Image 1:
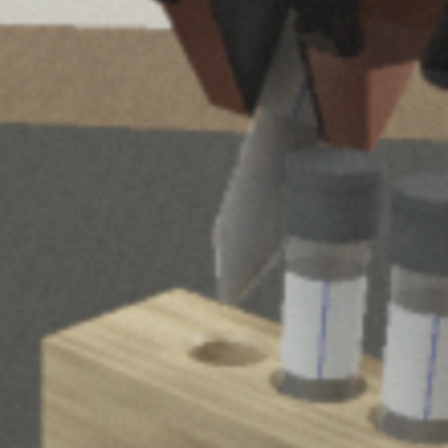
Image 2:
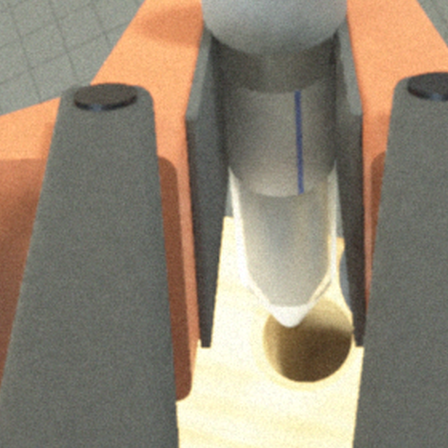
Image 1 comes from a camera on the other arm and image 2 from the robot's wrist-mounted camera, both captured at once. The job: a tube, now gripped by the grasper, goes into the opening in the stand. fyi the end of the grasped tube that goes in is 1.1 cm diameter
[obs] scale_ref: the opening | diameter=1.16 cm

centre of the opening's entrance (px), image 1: (226, 347)

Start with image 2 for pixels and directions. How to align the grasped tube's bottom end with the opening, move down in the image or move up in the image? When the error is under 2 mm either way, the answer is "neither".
neither

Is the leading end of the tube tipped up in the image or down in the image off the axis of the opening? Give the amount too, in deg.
16.2 degrees down

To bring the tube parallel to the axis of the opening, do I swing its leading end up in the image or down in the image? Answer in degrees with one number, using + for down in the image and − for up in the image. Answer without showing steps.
-16.2
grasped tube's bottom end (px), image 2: (289, 316)
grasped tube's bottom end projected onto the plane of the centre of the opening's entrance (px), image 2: (302, 334)
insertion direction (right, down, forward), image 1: [0.01, 0.92, 0.38]
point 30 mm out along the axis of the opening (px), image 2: (245, 251)

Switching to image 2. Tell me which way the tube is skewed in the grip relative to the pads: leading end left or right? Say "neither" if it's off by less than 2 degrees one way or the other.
neither
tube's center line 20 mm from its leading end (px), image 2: (284, 211)
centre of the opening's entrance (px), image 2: (304, 334)
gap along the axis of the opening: 7.4 mm
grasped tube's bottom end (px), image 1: (226, 302)
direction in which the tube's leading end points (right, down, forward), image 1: [-0.30, 0.93, 0.23]

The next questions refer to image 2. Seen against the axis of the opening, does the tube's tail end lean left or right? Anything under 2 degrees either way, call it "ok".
right

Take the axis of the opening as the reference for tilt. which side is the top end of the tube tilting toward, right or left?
right
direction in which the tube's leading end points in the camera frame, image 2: [0.11, 0.72, 0.69]
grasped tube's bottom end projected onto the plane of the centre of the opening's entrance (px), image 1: (224, 347)
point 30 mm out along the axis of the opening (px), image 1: (235, 158)
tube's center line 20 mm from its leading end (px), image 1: (271, 177)
